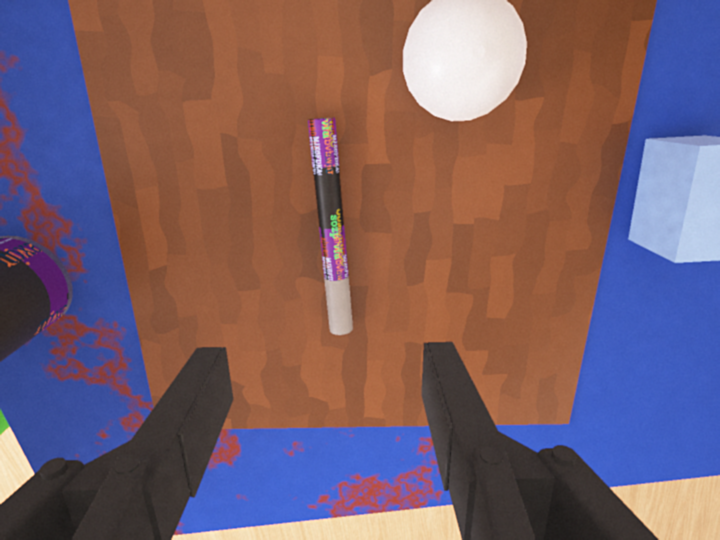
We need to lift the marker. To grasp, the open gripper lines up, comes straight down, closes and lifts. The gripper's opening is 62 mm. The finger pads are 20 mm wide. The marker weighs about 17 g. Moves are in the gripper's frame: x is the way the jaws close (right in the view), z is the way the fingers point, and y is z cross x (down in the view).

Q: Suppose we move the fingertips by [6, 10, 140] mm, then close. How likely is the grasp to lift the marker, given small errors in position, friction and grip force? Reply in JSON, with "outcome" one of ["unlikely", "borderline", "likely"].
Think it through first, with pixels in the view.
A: Open fingertips: [299, 257] and [398, 255]
Their height above the table: 21 mm
Way in: clear.
Between the pads: nothing. They close 5 mm short of it.
Answer: {"outcome": "unlikely"}
